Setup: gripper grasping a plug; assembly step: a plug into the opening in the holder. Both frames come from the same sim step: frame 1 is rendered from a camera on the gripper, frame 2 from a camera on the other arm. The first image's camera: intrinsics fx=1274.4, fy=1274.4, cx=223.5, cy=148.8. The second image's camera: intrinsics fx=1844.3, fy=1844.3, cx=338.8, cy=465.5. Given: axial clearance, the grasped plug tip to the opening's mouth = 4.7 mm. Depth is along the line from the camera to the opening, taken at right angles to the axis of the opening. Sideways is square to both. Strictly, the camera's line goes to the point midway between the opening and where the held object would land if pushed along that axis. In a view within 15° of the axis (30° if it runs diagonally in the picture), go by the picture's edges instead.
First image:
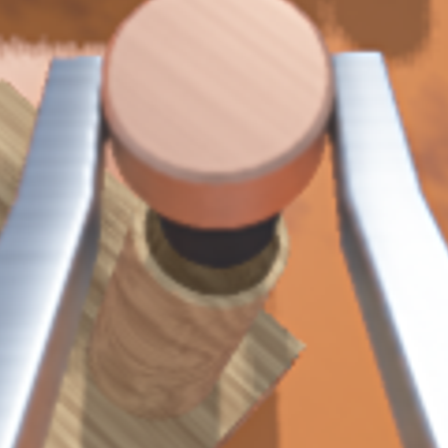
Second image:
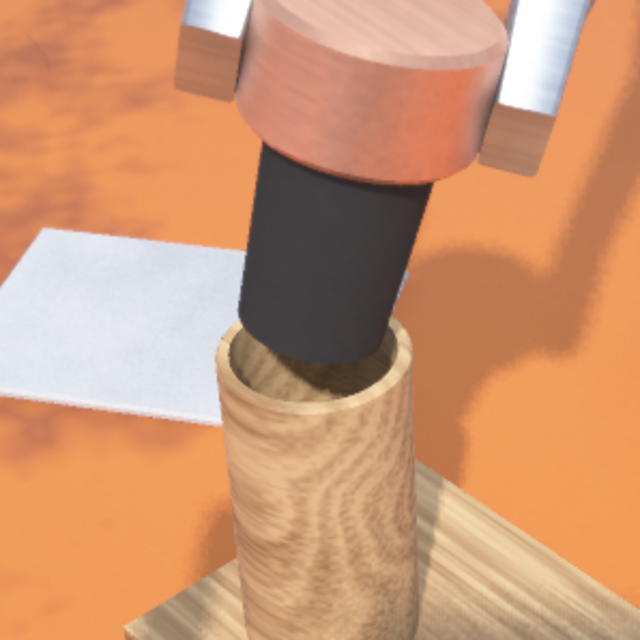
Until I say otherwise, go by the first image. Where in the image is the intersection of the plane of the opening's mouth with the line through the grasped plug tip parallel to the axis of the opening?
(211, 227)

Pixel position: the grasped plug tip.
(219, 211)

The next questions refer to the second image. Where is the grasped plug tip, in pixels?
(310, 322)

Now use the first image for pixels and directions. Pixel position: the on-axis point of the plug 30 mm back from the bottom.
(217, 112)

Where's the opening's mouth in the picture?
(212, 233)

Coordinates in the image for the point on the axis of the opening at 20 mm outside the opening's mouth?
(247, 161)

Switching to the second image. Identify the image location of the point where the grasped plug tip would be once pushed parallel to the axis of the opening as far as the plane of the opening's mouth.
(313, 354)

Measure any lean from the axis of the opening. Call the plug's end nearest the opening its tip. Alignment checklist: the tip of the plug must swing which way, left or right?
right

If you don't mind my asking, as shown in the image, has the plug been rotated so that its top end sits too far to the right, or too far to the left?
Its top end sits 15° too far to the right.

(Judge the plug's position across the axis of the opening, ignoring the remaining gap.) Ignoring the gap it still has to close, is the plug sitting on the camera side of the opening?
Yes

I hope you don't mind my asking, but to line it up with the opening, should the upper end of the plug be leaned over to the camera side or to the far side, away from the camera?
Camera side

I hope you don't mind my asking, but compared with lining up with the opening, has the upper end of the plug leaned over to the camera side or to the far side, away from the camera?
Far side

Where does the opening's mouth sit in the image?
(313, 350)

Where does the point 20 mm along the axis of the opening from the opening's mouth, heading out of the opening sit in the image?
(302, 206)

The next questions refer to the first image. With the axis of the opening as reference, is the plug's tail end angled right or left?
Left

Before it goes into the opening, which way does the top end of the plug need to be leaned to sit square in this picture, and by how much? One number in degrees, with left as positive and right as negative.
-10°
